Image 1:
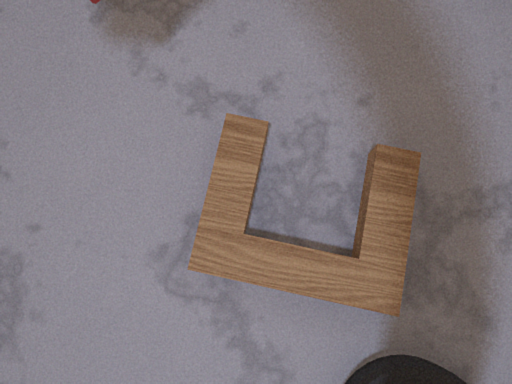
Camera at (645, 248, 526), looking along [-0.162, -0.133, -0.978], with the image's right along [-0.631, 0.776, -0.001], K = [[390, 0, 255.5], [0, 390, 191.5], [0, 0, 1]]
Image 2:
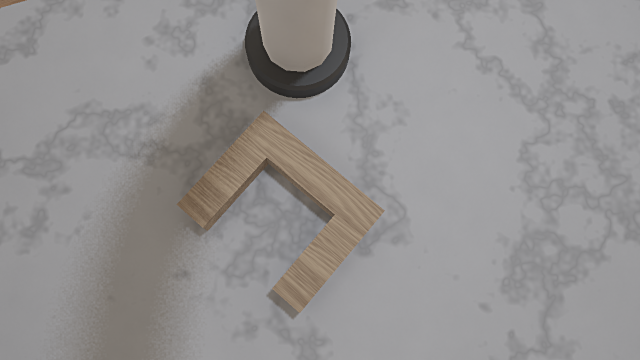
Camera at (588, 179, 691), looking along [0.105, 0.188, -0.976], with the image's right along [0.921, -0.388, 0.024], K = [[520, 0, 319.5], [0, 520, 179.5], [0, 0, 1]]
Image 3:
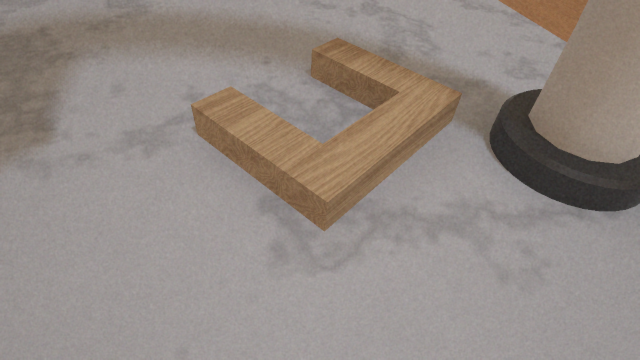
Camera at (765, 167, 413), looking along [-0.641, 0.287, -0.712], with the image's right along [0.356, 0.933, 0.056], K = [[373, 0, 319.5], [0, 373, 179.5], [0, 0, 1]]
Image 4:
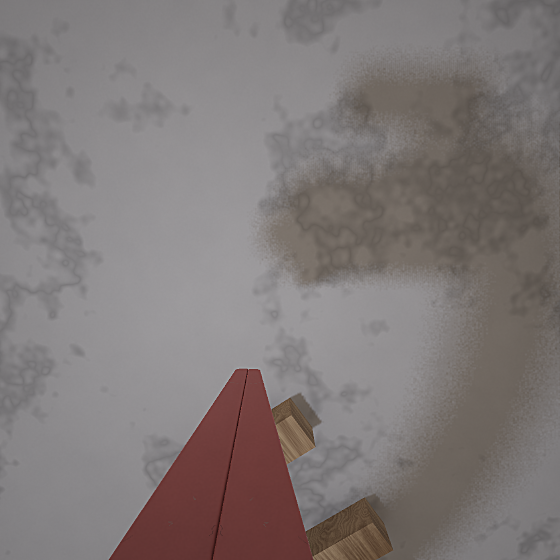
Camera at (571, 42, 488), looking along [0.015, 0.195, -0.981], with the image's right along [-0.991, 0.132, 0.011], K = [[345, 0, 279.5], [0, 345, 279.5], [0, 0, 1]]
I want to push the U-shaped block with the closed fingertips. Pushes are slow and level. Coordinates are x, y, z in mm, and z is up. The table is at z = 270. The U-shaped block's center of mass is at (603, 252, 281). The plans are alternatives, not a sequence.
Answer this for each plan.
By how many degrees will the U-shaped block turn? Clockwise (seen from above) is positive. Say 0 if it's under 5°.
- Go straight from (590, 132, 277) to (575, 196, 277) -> 10
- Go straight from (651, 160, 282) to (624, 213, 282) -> 0
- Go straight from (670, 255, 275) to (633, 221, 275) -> 21
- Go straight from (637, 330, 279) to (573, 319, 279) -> -21
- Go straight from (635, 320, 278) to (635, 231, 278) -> 13
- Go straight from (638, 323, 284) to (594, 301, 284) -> -17
